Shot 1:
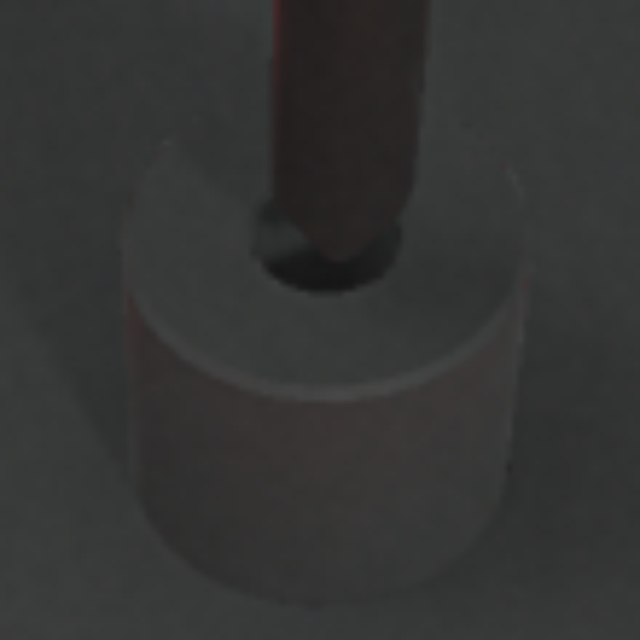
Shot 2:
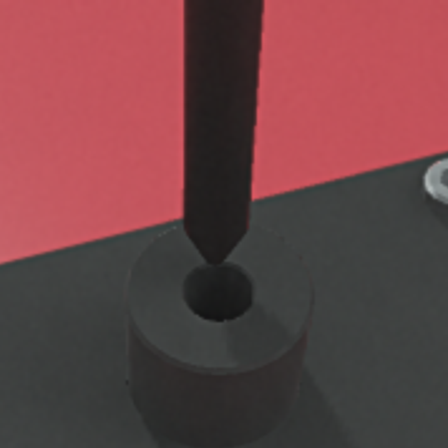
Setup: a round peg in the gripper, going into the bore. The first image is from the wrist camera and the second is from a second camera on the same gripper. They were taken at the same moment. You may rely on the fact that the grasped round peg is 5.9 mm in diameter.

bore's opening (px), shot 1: (326, 231)
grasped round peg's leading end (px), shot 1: (338, 241)
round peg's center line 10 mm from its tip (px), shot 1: (350, 40)
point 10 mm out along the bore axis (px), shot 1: (334, 4)
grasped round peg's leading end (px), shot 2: (214, 257)
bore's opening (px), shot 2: (219, 291)
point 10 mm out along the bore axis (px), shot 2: (224, 205)
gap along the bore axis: 1.6 mm
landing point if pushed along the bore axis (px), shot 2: (214, 270)
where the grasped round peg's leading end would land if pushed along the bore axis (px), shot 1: (337, 274)
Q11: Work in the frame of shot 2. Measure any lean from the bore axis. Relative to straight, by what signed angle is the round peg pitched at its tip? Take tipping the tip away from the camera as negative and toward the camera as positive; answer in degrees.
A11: +8°
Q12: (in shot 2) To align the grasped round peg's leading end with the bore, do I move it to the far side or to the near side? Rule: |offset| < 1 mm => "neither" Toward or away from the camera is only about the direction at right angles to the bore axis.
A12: near side
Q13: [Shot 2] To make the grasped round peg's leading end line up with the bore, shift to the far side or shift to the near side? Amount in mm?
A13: near side, 2.3 mm
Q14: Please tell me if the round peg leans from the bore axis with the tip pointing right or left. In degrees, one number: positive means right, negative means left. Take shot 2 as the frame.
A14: +1
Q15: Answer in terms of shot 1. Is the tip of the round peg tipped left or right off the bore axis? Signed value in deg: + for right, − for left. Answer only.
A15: -1
